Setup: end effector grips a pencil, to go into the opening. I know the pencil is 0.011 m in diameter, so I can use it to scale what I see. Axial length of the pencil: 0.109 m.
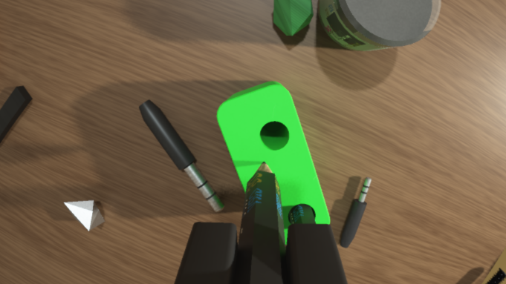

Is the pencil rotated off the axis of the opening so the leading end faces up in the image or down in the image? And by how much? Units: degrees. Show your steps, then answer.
Leading end at (264, 162)
50 mm back along its center line: (262, 222)
If it were straight, that would be at (263, 215)
The difference has a component of 6.4 px down in the image
At about 3.52 px/mm, that's 6.4 / 3.52 = 1.8 mm
Its tail end leans asin(1.8 / 50) = 2° that way, so its leading end points up in the image
=> Up, 2 degrees
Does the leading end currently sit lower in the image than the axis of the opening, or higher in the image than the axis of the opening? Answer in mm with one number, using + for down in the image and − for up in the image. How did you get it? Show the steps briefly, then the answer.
Leading end at (264, 162), opening at (274, 135)
Gap along the axis ≈ 0.2 mm
Pushed straight in, it lands at (264, 162)
Its miss has a component of 26.7 px down in the image
Scale that way ≈ 2.49 px/mm
Offset = 26.7 / 2.49 = 10.7 mm
=> 10.7
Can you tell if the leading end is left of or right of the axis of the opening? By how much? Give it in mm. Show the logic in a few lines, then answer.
Leading end at (264, 162), opening at (274, 135)
Gap along the axis ≈ 0.2 mm
Pushed straight in, it lands at (264, 162)
Its miss has a component of 10.2 px left
Scale that way ≈ 2.57 px/mm
Offset = 10.2 / 2.57 = 4.0 mm
=> Left, 4.0 mm
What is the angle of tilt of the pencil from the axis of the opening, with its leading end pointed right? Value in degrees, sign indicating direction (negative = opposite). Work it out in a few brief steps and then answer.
Leading end at (264, 162)
50 mm back along its center line: (262, 222)
If it were straight, that would be at (263, 215)
The difference has a component of 0.7 px left
At about 3.92 px/mm, that's 0.7 / 3.92 = 0.2 mm
Its tail end leans asin(0.2 / 50) = 0° that way
=> 0
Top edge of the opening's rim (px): (274, 121)
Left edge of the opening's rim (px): (259, 135)
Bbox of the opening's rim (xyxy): [259, 121, 289, 150]
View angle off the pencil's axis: 18 degrees
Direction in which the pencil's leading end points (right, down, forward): [0.02, -0.30, 0.95]
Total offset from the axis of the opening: 11.4 mm
